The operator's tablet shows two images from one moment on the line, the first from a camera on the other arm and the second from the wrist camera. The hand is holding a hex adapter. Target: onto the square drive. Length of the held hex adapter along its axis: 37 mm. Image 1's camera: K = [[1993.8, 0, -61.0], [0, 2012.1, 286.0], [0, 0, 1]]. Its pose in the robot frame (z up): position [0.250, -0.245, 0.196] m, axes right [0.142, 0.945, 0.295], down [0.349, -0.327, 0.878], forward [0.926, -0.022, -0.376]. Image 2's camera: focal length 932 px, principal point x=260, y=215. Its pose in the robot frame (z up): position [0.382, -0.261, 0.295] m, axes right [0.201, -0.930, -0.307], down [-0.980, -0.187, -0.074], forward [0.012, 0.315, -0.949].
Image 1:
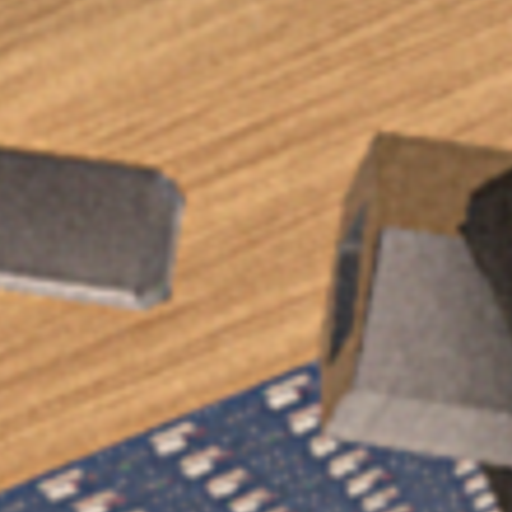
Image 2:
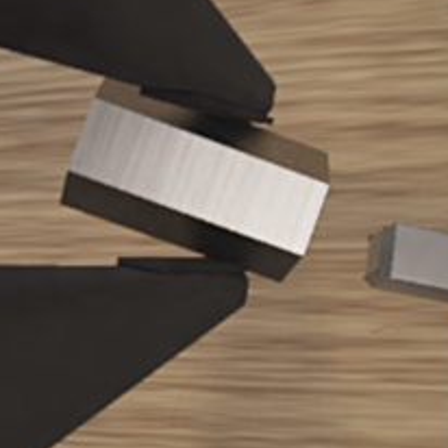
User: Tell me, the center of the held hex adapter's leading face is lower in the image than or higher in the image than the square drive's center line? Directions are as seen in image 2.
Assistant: Higher

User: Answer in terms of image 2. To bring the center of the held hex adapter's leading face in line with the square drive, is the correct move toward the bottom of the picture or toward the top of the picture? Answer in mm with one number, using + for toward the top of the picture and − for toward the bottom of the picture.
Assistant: -3.3
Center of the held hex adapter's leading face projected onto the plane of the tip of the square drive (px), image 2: x=377, y=233
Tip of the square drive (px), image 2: x=373, y=253

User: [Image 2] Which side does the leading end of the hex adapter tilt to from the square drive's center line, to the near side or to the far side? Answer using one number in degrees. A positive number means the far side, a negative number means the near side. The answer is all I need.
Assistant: -3

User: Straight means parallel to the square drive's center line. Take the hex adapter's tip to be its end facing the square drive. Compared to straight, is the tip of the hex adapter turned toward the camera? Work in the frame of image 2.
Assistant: Yes
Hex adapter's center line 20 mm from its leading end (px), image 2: x=187, y=175
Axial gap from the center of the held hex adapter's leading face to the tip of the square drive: 12.2 mm
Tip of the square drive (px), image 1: x=174, y=243
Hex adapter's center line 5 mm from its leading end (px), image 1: x=417, y=295
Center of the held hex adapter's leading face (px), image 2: x=305, y=218

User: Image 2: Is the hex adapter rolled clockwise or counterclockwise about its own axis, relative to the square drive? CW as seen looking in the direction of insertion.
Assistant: Clockwise

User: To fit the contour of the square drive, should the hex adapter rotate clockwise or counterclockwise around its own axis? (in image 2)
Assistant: Counterclockwise

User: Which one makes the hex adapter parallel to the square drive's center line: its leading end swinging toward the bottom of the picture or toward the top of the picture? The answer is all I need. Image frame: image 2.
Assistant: Up

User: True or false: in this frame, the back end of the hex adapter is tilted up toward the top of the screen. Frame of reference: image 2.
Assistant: True
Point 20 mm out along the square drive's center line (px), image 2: x=254, y=229
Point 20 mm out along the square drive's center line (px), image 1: x=464, y=285
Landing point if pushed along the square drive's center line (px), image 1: x=176, y=260
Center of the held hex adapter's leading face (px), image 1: x=347, y=284
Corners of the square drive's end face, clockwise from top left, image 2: x=367, y=235, x=384, y=225, x=379, y=272, x=362, y=281
